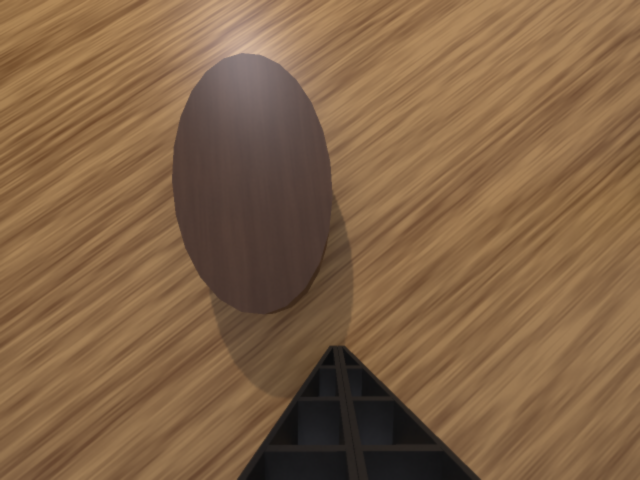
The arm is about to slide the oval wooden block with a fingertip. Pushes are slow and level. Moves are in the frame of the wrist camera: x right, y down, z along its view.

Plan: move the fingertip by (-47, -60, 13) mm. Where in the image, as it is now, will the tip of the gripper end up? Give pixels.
(248, 237)

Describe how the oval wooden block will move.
It slides, and turns clockwise by about 15° (seen from above).
